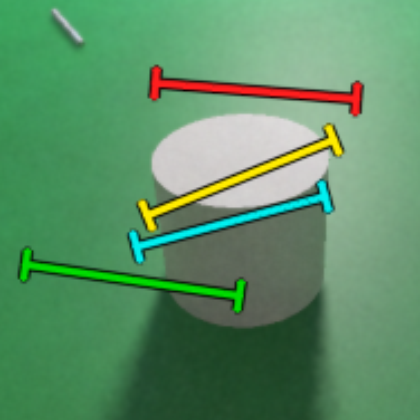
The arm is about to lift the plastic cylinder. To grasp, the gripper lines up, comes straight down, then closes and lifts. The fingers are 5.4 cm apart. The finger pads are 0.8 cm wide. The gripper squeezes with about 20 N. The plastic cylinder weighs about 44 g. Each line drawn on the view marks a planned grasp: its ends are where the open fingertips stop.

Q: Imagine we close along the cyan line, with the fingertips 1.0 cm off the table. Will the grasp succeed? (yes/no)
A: yes
